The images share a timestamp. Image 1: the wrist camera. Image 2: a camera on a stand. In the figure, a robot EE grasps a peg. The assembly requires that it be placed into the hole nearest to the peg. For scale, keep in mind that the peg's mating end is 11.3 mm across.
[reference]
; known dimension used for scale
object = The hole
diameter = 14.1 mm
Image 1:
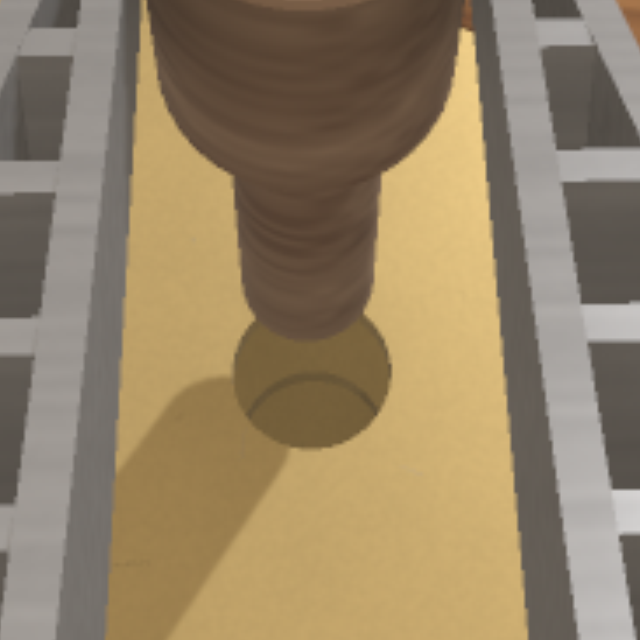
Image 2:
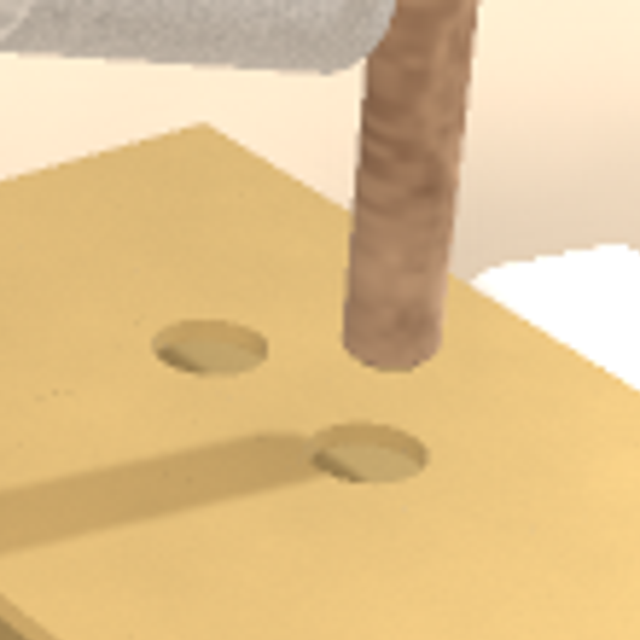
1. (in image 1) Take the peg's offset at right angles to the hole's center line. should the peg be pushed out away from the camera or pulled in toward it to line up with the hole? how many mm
pulled in toward the camera, 4.3 mm

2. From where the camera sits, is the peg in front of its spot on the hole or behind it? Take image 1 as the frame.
behind

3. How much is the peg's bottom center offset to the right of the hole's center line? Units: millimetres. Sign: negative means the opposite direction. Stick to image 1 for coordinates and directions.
-0.2

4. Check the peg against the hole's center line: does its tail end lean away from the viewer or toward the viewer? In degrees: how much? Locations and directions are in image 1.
3° toward
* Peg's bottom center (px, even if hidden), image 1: [307, 280]
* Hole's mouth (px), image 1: [311, 371]
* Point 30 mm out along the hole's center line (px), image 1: [309, 242]
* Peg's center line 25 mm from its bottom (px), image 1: [307, 177]
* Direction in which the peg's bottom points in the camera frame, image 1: [-0.03, 0.47, 0.88]
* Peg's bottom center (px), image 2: [390, 348]
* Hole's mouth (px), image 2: [366, 452]
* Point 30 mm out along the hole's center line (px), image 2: [395, 202]
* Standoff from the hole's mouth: 11.0 mm
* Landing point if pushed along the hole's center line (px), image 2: [380, 436]
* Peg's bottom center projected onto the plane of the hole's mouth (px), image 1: [308, 325]

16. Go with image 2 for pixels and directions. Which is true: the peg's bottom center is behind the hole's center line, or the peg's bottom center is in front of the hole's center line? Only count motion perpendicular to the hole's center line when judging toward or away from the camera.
Behind
